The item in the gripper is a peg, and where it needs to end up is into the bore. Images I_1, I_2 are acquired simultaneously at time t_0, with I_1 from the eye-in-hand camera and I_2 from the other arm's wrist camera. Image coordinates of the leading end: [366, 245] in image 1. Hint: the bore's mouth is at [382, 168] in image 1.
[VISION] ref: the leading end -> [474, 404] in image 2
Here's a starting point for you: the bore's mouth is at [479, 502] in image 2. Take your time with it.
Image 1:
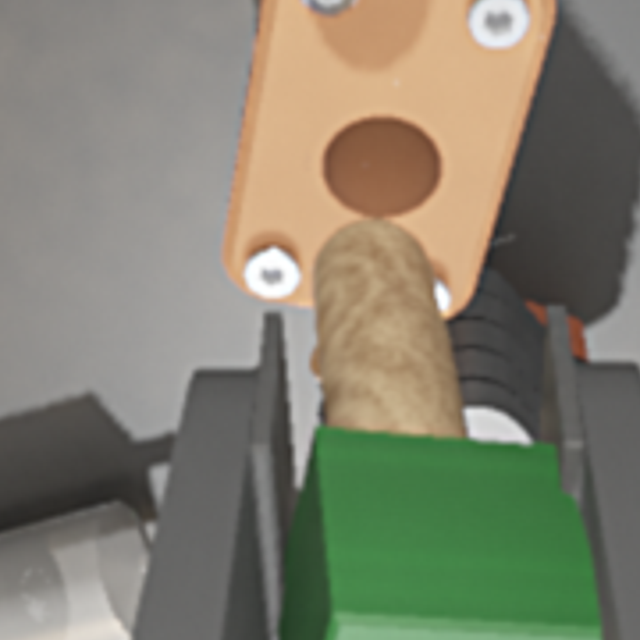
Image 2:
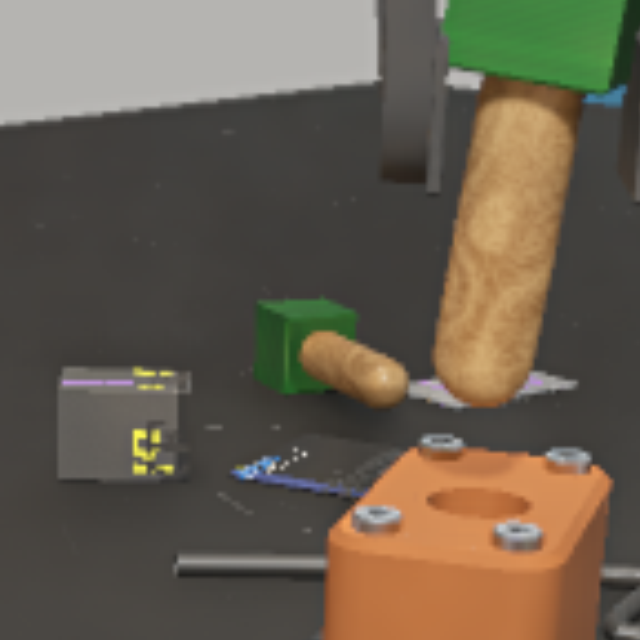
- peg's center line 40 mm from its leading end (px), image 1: [418, 561]
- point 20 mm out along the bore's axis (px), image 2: [492, 329]
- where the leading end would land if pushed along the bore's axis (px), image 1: [368, 177]

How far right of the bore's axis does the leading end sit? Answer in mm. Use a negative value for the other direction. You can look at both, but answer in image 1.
-1.4

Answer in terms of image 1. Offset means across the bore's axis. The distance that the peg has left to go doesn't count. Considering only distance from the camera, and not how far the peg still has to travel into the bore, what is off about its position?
It is too far from the camera

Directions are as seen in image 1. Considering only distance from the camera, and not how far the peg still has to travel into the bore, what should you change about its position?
Move it closer to the camera
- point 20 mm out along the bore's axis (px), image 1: [380, 289]
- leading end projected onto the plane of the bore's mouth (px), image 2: [467, 504]
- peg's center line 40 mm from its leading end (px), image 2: [543, 34]
